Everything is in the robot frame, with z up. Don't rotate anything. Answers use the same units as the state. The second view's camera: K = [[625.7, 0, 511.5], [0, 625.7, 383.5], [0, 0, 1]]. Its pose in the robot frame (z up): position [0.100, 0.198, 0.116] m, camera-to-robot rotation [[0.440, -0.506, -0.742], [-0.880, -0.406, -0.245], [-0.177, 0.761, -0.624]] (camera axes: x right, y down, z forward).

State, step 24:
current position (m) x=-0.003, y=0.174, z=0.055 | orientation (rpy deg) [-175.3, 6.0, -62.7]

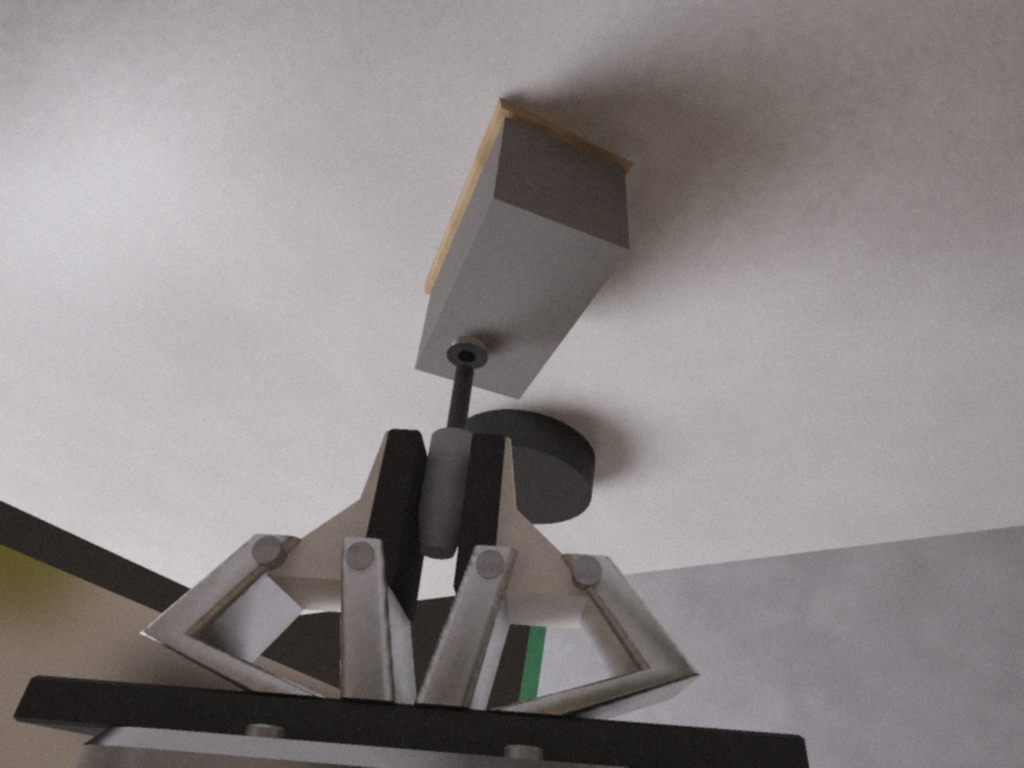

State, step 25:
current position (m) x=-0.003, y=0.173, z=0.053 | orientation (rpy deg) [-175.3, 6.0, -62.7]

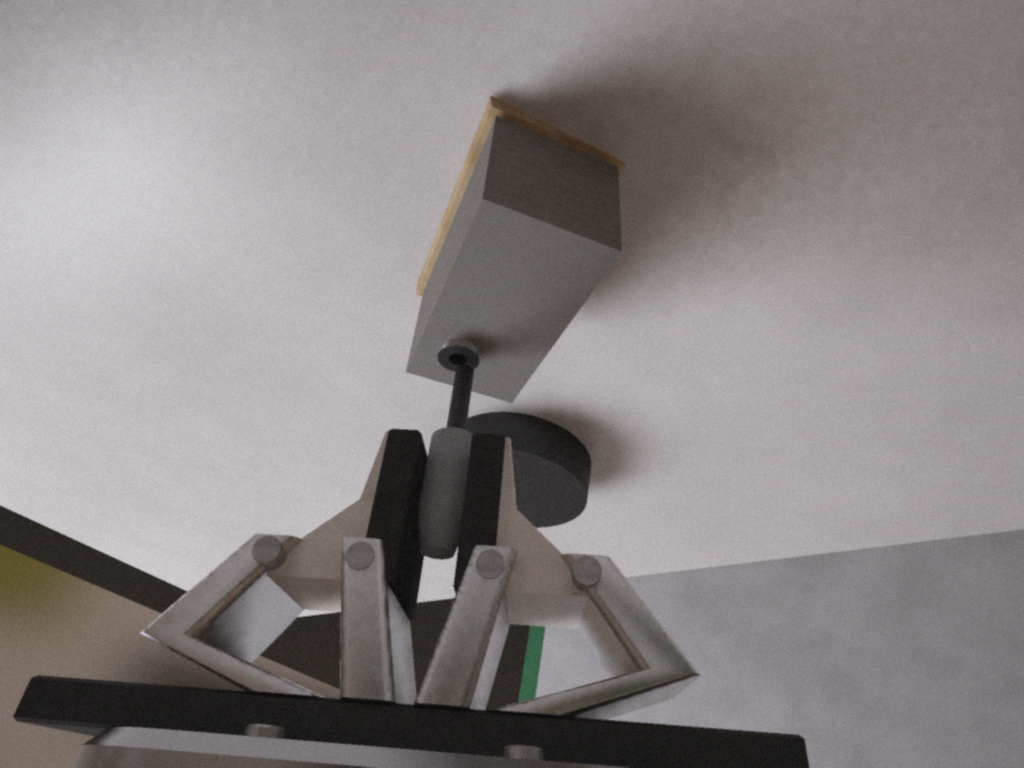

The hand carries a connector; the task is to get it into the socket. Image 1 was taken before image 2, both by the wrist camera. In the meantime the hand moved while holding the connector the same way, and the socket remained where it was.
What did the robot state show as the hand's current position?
x=-0.003, y=0.173, z=0.053

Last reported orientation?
[-175.3, 6.0, -62.7]

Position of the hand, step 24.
x=-0.003, y=0.174, z=0.055
